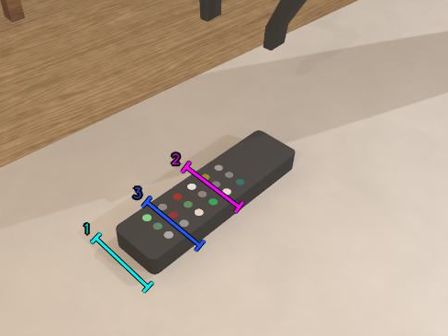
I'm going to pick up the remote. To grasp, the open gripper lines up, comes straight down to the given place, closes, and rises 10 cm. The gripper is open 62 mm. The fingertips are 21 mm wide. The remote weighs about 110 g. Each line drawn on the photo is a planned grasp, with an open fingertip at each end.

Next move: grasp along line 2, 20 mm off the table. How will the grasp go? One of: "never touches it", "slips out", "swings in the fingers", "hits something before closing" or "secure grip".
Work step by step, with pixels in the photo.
Open fingertips: (186, 166) and (239, 207)
Way in: clear.
Between the pads: nothing. They close 2 mm short of it.
Answer: never touches it
